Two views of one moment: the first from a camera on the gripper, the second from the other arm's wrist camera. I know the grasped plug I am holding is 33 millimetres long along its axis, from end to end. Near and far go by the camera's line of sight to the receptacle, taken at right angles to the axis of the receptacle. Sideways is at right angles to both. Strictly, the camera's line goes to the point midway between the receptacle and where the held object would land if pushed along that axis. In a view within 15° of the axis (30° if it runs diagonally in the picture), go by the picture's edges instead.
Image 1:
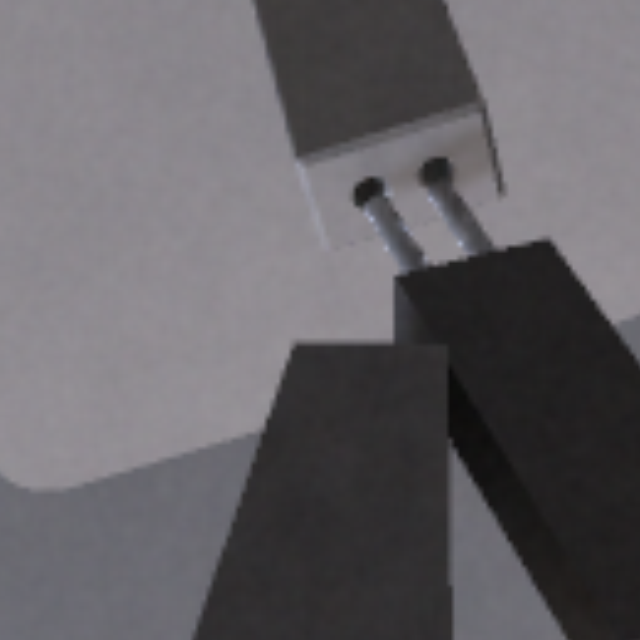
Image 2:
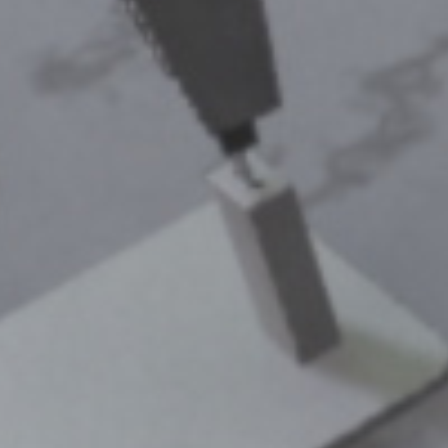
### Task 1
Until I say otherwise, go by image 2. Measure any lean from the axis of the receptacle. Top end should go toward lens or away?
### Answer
away

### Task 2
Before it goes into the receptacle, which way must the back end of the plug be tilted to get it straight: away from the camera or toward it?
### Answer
The back end must be tilted 10° away from the camera.

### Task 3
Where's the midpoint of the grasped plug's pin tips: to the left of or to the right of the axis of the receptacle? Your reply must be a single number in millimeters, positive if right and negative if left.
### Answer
-0.5

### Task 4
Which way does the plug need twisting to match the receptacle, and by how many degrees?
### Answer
Counterclockwise, 13°

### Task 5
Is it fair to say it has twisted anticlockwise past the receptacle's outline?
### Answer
No
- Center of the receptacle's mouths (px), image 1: (404, 183)
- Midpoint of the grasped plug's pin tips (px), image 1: (409, 198)
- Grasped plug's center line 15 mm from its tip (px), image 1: (529, 382)
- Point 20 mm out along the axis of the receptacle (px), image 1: (494, 457)
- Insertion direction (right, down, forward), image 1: [-0.19, -0.73, 0.66]
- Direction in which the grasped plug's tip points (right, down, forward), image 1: [-0.36, -0.68, 0.64]
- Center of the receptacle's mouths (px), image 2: (249, 177)
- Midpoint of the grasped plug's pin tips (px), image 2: (244, 176)
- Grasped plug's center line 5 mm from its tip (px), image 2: (236, 147)
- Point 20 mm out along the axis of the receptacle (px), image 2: (203, 43)
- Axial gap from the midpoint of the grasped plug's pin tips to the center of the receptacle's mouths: 0.6 mm
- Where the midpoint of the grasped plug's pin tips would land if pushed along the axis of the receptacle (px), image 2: (245, 180)
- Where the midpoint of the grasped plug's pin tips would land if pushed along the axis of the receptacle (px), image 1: (406, 191)
